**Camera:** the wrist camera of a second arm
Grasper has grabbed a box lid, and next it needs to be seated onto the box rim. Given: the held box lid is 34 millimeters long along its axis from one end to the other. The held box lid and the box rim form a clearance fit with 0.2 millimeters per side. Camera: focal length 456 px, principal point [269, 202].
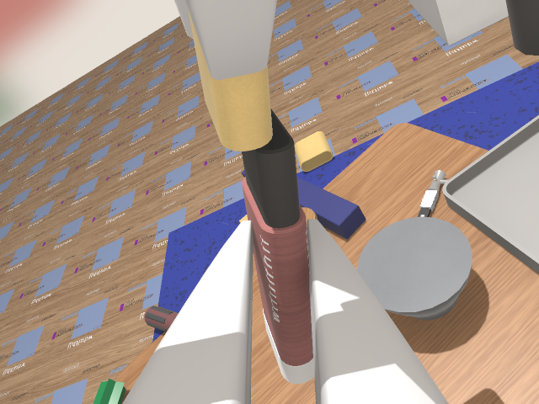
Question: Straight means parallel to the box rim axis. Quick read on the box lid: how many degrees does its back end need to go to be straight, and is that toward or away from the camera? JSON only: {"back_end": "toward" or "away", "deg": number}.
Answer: {"back_end": "away", "deg": 6}
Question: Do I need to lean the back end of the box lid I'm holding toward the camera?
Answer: No.
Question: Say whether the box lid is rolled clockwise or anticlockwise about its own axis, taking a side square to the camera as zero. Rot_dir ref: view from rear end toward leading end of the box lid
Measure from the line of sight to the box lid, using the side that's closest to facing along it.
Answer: anticlockwise
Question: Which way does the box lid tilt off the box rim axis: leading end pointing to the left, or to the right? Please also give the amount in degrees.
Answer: 1° left
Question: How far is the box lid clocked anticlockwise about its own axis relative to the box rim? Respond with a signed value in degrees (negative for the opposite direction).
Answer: 0
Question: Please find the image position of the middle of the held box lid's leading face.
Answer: [236, 116]
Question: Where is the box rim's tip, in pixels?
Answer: [262, 126]
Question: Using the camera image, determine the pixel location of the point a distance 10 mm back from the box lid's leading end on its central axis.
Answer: [231, 80]
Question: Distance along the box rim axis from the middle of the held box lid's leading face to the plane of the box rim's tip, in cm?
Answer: 0.37 cm
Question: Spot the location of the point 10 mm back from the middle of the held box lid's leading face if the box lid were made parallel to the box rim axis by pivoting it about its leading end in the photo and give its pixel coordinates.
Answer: [230, 78]
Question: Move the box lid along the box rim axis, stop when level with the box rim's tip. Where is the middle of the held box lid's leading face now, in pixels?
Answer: [238, 129]
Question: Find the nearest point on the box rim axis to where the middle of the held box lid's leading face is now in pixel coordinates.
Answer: [261, 113]
